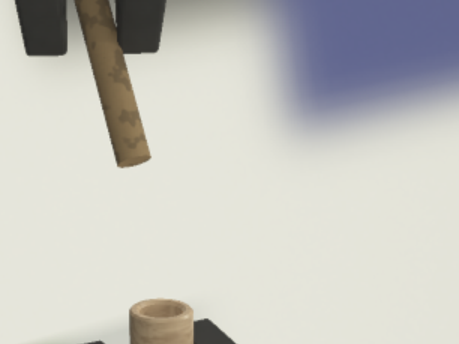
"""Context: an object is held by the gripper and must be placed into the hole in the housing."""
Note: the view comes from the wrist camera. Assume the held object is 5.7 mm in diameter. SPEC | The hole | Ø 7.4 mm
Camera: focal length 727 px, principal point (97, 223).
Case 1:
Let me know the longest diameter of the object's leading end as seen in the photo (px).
35 px

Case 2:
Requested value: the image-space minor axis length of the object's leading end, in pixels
8 px

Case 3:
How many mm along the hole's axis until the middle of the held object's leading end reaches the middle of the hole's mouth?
25.7 mm

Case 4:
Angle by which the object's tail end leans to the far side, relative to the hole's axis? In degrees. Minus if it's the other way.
23

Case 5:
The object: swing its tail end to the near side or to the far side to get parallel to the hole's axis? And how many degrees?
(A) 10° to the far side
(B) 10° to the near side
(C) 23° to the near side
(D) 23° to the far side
C

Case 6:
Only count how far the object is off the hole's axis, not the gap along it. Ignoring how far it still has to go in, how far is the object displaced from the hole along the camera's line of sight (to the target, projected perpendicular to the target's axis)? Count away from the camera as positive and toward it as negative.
-1.6 mm

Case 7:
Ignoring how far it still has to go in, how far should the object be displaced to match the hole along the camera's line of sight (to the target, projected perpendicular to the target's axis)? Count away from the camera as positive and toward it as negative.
+1.6 mm

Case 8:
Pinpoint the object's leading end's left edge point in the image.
(117, 166)

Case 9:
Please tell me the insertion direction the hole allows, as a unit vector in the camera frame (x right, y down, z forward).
[0.03, 0.97, 0.24]

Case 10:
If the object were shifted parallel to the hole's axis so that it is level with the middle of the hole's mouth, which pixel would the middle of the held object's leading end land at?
(136, 312)

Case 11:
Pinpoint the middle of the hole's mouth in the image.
(161, 308)

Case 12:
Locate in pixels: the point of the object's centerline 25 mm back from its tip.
(96, 21)

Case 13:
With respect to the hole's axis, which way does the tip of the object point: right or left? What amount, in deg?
Right, 14°

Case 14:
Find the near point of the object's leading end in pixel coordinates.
(132, 157)
